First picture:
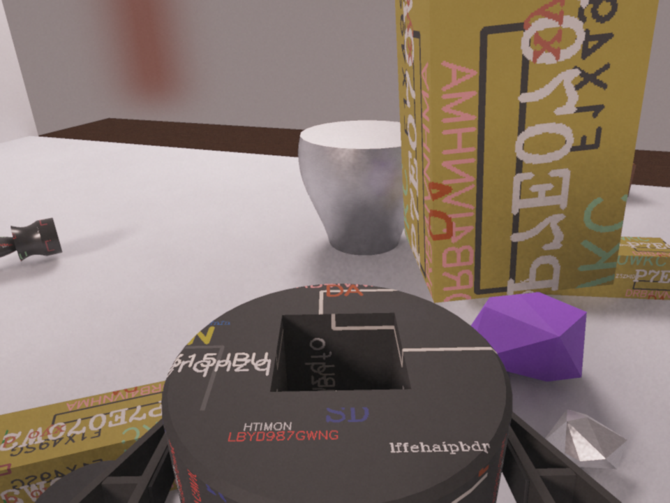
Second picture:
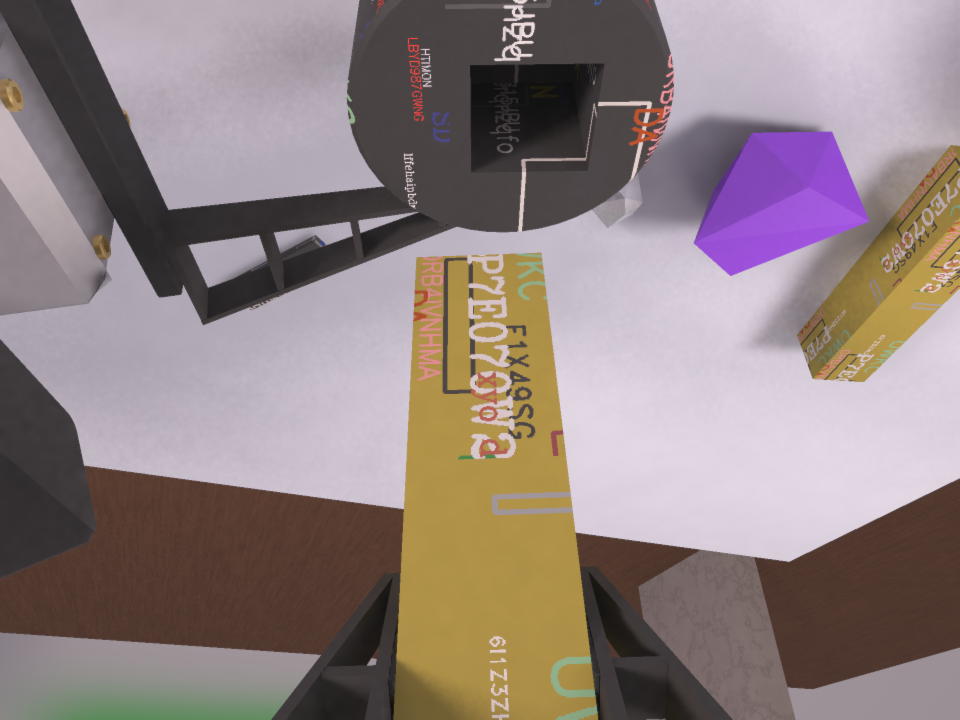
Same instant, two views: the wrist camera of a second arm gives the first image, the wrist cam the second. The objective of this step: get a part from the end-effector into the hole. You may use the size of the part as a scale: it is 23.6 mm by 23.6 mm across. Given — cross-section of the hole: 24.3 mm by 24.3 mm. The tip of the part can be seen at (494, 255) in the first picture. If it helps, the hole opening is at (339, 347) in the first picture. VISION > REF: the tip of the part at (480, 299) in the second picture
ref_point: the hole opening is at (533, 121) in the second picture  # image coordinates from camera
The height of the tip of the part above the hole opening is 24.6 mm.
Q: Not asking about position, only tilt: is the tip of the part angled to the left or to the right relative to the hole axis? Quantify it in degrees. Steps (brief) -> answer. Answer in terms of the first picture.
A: Tip at (494, 255)
30 mm back along its center line: (503, 43)
If it were straight, that would be at (522, 42)
The difference has a component of 19.7 px to the left
At about 8.2 px/mm, that's 19.7 / 8.2 = 2.4 mm
Its rear end leans asin(2.4 / 30) = 5° that way, so its tip points to the right
Final answer: right, 5°
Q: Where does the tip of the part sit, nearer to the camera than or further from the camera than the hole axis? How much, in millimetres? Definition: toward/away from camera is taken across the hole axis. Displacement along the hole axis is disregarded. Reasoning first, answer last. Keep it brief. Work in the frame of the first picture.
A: The first picture: tip at (494, 255), hole at (339, 347)
The second picture: tip at (480, 299), hole at (533, 121)
Let g be the gap along the axis, d the offset away from the first picture's camera, and s the offset to the right in the first picture
s ≈ 25.3 mm
In the first picture it looks 13.6 mm out along the axis: 0.81 g + 0.59 d - 0.09 s = 13.6
In the second picture it looks -14.3 mm across the axis (right is positive): 0.95 d - 0.32 s = -14.3
Solving: g = 24.4 mm, d = -6.5 mm
Final answer: nearer, 6.5 mm
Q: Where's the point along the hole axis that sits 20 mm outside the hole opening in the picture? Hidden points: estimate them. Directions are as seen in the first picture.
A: (337, 254)
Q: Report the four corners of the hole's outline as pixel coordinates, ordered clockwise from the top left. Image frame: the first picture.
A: (282, 314), (394, 312), (411, 389), (269, 391)
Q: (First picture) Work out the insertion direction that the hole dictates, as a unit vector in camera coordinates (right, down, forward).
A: [0.02, 0.90, 0.43]
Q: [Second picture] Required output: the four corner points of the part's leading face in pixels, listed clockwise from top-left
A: (416, 257), (541, 252), (537, 336), (426, 340)
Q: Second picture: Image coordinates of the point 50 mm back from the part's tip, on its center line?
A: (488, 526)
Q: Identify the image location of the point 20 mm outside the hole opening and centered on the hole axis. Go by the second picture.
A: (540, 191)
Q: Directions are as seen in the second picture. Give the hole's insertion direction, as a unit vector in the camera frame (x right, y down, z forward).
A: [-0.02, -0.81, 0.58]
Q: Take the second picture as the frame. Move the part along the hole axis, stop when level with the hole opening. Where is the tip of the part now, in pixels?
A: (477, 214)
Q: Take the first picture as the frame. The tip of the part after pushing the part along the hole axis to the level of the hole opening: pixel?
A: (477, 382)
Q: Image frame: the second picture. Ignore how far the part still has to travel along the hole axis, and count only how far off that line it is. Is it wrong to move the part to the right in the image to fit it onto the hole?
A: No
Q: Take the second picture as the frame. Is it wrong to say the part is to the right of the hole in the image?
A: Yes
